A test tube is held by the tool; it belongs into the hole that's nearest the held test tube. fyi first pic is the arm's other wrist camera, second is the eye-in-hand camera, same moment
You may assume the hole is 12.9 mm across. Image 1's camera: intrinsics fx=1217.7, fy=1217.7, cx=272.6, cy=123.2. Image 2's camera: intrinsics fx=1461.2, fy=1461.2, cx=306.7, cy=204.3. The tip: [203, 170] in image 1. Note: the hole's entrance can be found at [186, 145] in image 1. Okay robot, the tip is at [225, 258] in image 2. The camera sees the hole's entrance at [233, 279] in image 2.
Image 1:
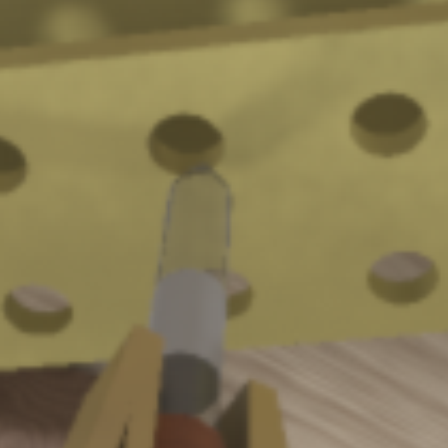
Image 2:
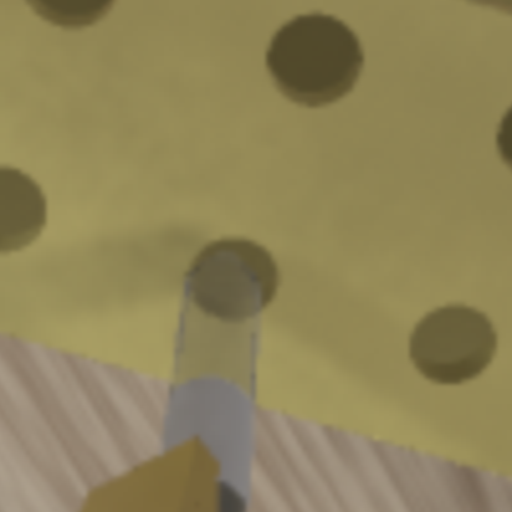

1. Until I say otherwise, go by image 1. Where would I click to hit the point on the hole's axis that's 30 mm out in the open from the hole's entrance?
[171, 265]

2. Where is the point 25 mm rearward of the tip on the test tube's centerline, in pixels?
[194, 253]

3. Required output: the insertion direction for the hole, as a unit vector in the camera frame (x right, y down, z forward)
[0.02, -0.57, 0.82]

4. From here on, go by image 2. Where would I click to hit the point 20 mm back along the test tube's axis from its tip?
[218, 335]

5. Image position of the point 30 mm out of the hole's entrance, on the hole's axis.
[239, 380]

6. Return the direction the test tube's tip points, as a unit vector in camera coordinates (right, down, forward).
[0.00, -0.46, 0.89]

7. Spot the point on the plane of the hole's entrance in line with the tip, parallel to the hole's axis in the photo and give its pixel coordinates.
[225, 251]

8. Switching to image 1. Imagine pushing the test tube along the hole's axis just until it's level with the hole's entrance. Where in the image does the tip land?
[203, 161]

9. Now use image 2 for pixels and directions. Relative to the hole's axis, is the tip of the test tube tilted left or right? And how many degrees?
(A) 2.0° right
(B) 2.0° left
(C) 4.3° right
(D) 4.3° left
C

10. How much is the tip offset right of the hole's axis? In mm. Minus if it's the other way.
-0.9

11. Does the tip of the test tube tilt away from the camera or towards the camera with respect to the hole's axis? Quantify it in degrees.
5.9° towards

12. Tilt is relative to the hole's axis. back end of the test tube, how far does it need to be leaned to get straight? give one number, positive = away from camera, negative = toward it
-5.9°

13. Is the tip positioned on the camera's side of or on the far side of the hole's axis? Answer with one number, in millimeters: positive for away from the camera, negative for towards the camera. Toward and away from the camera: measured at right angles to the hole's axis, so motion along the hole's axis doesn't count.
-4.3

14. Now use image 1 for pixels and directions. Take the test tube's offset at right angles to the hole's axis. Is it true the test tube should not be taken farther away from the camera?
Yes
